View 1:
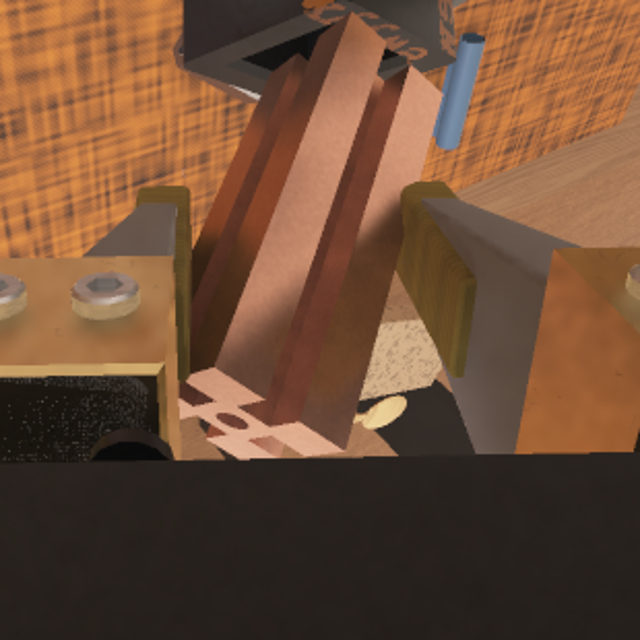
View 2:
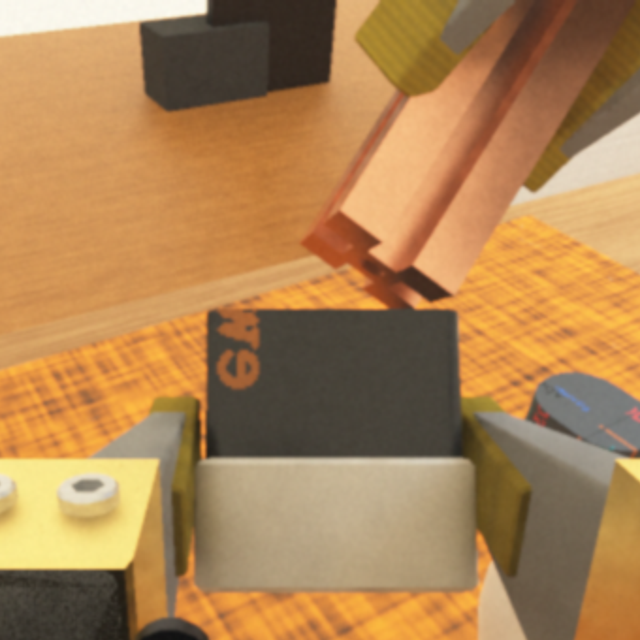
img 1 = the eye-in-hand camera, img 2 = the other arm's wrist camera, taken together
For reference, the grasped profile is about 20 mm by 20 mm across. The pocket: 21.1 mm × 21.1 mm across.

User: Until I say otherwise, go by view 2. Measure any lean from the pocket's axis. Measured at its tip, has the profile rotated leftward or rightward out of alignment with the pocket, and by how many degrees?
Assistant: Leftward, 32°

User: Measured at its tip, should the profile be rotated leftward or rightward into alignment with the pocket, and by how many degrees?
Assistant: Rightward, 32°

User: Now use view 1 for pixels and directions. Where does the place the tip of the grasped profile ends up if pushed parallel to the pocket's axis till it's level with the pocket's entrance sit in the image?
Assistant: (351, 33)

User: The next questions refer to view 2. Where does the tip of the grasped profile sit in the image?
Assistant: (371, 267)

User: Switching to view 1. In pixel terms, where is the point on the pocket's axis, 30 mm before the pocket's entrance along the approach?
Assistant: (325, 229)

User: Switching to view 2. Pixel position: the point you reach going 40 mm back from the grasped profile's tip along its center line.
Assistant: (507, 50)

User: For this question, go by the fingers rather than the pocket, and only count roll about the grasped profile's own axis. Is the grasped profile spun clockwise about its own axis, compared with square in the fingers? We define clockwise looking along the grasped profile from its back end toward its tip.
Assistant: yes

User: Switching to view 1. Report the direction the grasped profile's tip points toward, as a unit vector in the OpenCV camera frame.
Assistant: [0.34, -0.80, 0.50]

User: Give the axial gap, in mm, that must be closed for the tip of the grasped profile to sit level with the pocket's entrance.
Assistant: 8.4 mm

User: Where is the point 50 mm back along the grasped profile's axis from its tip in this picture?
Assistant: (259, 346)

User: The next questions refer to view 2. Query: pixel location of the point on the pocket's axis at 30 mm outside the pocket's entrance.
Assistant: (318, 167)

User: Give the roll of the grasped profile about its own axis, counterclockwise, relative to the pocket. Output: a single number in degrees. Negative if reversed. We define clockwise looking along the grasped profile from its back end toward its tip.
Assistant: +14

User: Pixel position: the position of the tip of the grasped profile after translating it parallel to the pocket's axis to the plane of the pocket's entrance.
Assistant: (372, 322)

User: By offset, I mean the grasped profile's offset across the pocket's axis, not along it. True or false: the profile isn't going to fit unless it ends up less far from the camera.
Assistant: False

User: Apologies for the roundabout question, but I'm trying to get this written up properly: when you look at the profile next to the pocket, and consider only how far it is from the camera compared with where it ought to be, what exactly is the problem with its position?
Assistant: It's too close to the camera

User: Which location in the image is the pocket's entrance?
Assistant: (320, 341)

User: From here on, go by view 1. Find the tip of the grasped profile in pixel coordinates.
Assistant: (353, 83)

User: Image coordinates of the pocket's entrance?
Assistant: (319, 63)
